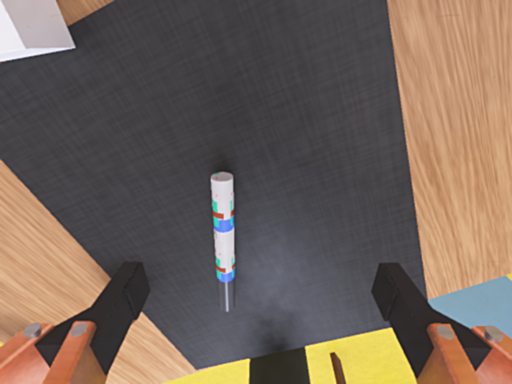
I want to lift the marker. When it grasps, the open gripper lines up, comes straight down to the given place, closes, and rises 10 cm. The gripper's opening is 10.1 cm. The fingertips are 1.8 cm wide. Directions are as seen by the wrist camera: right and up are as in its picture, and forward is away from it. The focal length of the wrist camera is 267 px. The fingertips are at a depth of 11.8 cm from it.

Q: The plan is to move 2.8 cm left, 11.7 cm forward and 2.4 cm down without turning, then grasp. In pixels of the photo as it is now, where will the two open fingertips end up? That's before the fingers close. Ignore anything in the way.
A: (169, 261) and (283, 261)

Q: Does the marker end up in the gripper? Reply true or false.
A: true

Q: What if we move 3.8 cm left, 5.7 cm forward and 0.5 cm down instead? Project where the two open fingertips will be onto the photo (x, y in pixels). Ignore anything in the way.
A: (124, 256) and (277, 256)

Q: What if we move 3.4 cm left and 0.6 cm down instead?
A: (70, 289) and (296, 290)
